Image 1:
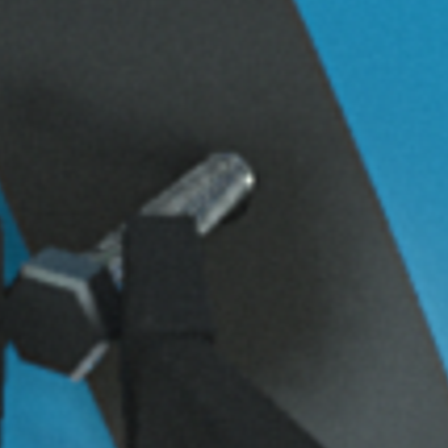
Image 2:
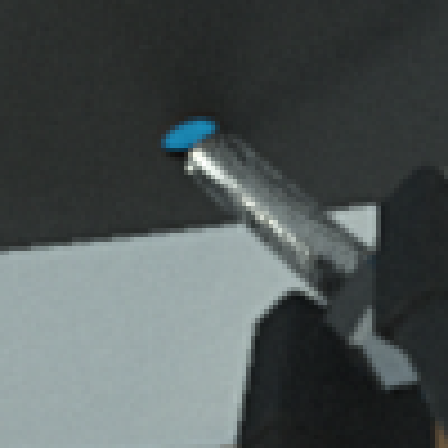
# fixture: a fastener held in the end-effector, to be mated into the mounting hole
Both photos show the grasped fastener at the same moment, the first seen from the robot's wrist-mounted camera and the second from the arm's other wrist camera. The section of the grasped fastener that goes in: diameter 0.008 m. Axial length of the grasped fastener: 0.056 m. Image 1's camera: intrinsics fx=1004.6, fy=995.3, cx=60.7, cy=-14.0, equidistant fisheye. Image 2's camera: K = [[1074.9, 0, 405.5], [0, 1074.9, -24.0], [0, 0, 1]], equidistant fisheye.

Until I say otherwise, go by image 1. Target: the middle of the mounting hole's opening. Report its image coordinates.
[223, 197]
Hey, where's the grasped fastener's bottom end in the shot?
[227, 176]
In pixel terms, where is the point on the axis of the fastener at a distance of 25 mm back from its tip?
[163, 231]
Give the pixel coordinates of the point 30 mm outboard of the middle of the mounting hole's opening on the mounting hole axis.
[261, 217]
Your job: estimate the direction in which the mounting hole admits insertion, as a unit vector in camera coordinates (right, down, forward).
[0.00, 0.13, 0.99]
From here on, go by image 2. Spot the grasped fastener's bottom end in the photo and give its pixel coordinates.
[214, 157]
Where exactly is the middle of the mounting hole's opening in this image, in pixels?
[191, 141]
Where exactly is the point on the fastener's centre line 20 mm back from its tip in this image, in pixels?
[270, 207]
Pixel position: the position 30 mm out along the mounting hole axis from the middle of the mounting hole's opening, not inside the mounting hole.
[263, 322]
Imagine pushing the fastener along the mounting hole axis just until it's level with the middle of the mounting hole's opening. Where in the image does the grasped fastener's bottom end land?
[209, 146]
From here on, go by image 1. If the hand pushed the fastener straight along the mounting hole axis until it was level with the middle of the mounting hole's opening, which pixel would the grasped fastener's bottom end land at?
[225, 175]
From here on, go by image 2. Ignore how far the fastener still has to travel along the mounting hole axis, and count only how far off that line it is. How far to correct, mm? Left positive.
2.1 mm
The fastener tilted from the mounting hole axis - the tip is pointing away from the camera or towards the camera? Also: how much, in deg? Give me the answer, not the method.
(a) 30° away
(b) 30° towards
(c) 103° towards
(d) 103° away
a
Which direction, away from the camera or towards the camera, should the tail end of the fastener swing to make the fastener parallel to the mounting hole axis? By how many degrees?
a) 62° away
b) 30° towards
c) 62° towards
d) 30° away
d
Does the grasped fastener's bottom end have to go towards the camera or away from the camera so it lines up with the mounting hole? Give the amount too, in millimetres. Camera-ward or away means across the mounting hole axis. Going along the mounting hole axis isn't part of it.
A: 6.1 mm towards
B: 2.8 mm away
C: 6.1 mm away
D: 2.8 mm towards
D
